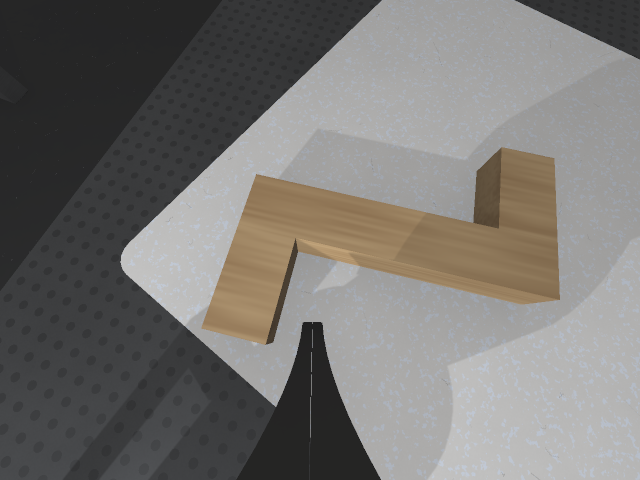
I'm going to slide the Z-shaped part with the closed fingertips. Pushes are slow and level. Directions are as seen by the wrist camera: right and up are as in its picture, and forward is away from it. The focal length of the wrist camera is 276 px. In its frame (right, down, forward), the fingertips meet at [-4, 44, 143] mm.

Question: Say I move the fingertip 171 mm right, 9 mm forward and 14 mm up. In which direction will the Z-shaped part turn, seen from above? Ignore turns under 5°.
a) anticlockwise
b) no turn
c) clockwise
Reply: b
